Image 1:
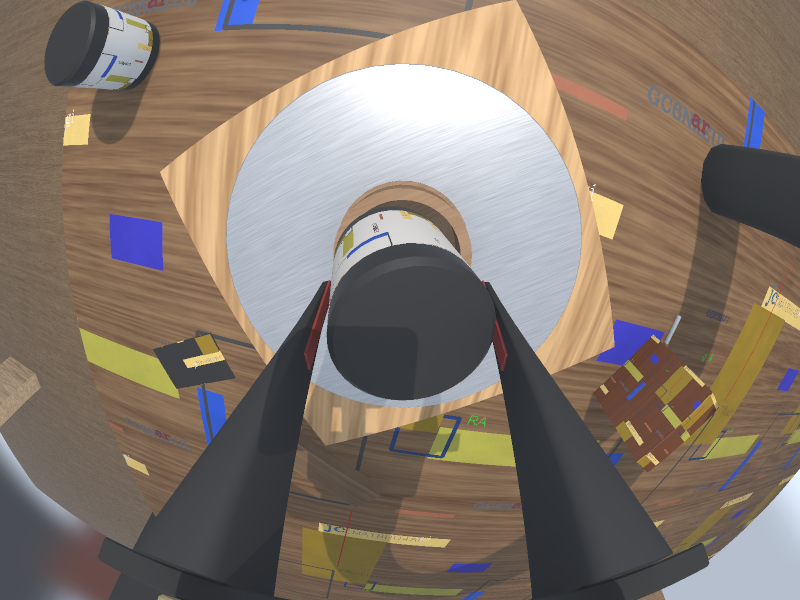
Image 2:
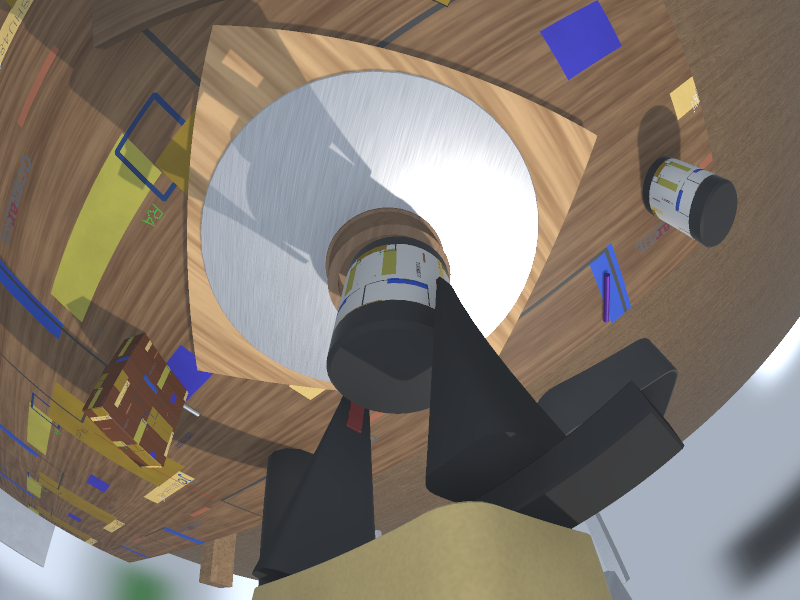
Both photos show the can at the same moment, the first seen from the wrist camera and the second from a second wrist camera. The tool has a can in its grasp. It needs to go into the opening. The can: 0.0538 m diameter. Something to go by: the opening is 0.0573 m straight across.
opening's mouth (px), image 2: (390, 283)
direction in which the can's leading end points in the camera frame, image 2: [0.01, -0.60, 0.80]

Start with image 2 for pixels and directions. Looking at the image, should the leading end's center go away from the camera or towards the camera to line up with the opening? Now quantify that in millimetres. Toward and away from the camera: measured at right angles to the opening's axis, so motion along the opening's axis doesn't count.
away, 3 mm

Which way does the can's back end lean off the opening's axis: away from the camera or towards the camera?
away

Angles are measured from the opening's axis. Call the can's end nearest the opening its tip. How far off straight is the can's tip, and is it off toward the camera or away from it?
2°, toward the camera
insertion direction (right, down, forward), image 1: [0.02, -0.40, 0.92]
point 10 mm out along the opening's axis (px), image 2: (392, 292)
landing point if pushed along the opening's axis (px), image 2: (396, 276)

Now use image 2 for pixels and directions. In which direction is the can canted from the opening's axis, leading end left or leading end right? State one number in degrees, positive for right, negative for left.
10
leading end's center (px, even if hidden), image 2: (397, 280)
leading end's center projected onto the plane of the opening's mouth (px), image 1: (391, 257)
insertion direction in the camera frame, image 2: [-0.15, -0.53, 0.83]
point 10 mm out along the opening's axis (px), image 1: (402, 264)
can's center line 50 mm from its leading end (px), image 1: (406, 313)
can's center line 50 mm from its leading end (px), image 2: (396, 346)
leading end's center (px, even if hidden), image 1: (390, 260)
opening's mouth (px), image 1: (402, 258)

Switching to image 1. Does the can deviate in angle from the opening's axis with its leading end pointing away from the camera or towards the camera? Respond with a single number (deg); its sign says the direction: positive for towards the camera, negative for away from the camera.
4
